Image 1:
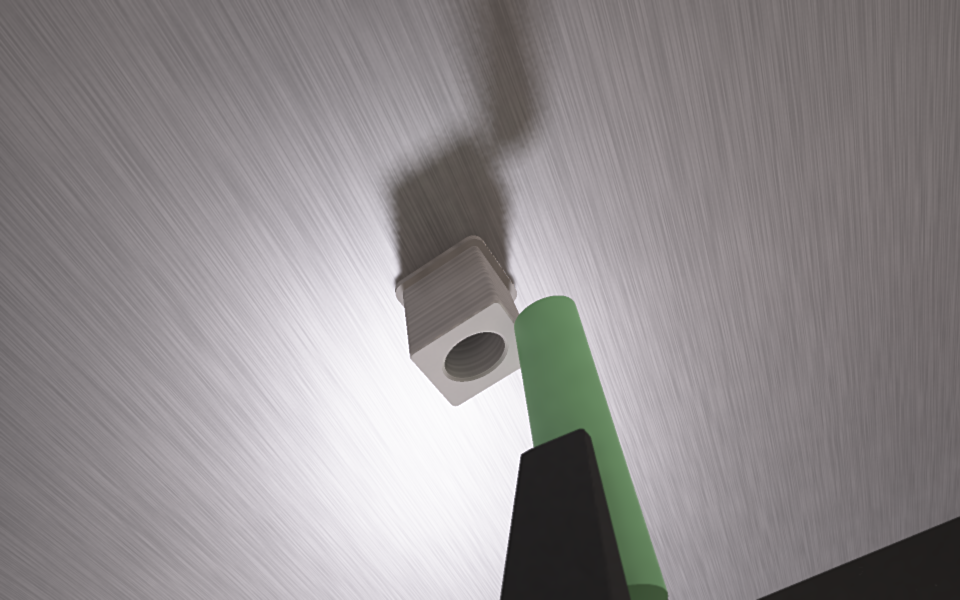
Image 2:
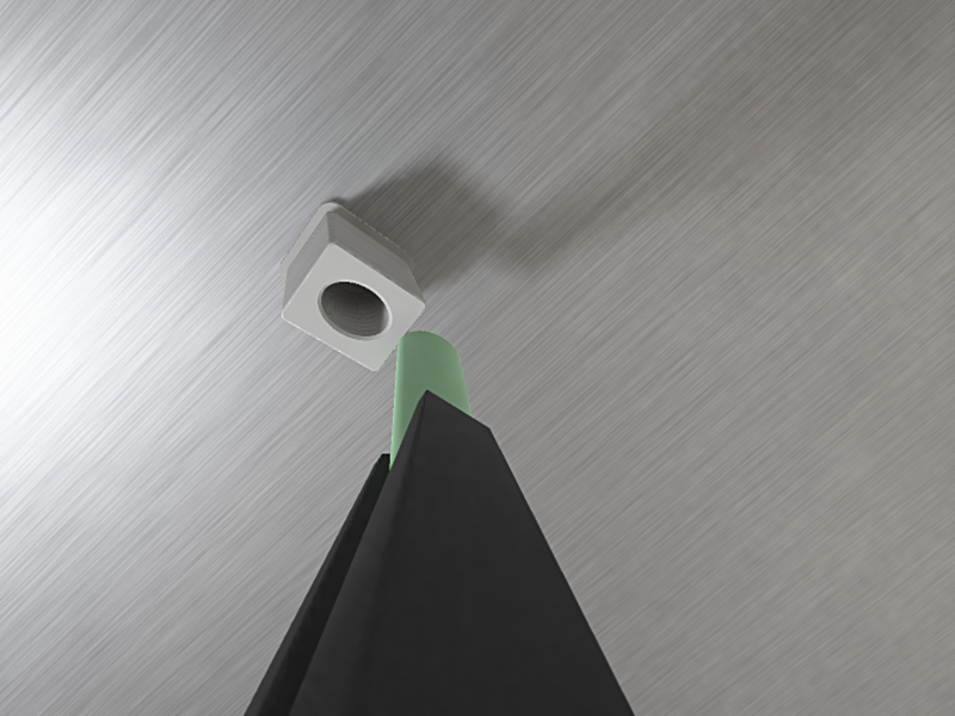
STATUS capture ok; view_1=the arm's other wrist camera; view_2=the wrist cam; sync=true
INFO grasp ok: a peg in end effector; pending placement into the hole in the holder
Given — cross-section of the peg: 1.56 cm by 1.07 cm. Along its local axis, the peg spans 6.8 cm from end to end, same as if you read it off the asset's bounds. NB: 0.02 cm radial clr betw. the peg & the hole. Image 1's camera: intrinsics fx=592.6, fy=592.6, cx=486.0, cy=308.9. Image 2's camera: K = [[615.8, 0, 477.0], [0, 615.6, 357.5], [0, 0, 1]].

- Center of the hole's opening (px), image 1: (475, 356)
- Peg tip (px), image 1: (544, 318)
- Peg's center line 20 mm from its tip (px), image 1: (558, 376)
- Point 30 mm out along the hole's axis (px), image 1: (499, 441)
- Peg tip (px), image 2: (429, 356)
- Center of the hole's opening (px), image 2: (355, 310)
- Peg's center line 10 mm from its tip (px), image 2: (430, 373)
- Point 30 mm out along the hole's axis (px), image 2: (366, 370)
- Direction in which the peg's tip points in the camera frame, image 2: [-0.10, -0.36, 0.93]
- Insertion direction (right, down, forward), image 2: [-0.23, -0.41, 0.88]
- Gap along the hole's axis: 0.0027 m
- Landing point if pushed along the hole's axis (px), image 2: (427, 351)
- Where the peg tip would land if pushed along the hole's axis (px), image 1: (542, 312)

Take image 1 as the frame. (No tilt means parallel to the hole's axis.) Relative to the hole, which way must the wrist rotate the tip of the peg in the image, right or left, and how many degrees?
Left, 8 degrees

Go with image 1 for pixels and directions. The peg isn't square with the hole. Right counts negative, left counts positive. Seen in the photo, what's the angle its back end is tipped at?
8°

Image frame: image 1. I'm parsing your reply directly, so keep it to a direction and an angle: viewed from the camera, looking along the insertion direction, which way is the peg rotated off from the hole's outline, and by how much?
counterclockwise 4°

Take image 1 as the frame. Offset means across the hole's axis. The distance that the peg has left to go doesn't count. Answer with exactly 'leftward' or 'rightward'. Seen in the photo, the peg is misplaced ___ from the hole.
rightward

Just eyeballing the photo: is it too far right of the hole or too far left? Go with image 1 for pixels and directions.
It's too far right.

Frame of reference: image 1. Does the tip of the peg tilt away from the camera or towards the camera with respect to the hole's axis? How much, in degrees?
4° towards

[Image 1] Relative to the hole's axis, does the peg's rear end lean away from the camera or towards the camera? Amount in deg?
4° away

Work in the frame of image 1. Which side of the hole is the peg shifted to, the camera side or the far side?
The camera side, 4.9 mm.

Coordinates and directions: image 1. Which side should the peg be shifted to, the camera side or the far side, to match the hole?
The far side, 4.9 mm.
